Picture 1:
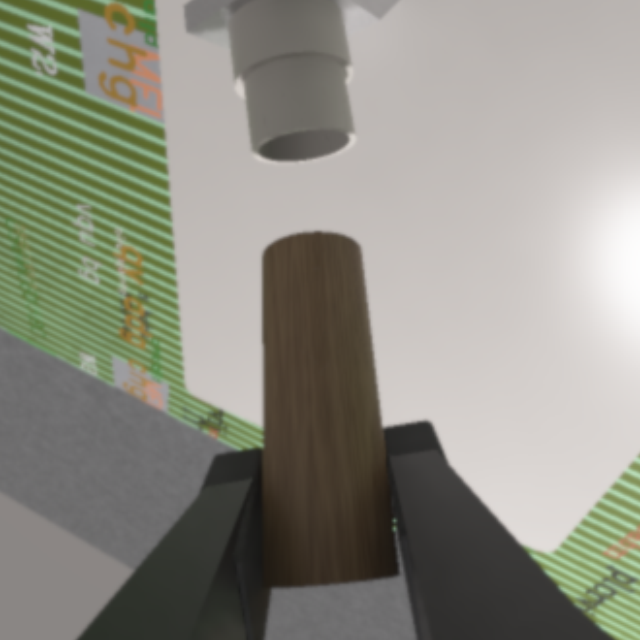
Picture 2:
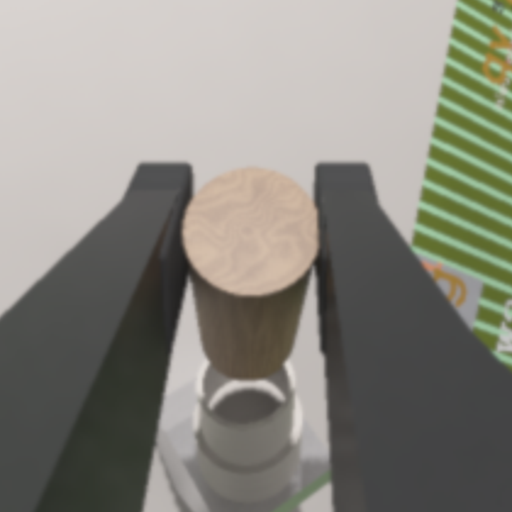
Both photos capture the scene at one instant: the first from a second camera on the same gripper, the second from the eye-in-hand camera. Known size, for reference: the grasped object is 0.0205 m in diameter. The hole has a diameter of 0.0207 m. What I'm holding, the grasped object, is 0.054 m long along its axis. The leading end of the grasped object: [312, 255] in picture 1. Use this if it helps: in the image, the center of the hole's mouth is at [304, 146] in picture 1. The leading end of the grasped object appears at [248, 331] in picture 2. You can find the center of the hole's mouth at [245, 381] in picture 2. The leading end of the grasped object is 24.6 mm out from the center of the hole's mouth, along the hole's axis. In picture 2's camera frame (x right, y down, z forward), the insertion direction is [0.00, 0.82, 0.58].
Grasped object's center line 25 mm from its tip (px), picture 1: [320, 382]
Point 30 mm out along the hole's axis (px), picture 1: [324, 281]
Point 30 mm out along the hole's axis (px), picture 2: [240, 301]
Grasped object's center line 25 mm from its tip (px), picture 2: [249, 291]
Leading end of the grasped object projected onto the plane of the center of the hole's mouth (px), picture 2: [251, 395]
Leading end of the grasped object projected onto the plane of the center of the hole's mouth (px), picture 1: [295, 143]
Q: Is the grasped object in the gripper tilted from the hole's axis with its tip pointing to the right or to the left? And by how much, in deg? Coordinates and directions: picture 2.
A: 1° left
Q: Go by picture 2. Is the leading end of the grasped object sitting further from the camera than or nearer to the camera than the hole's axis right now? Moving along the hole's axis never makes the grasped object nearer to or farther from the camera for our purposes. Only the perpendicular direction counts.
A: Nearer
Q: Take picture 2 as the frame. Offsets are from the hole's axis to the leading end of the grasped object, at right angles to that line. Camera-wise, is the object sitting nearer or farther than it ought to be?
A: nearer
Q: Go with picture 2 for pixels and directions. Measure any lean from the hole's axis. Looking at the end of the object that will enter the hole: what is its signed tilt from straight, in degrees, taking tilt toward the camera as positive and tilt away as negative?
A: -20°
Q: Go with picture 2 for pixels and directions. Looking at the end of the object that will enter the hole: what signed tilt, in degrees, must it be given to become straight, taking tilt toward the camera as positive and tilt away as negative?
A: 20°
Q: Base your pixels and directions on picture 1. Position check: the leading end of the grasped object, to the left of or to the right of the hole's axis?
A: Left
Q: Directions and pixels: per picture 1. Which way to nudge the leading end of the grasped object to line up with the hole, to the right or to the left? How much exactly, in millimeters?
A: 1.8 mm right
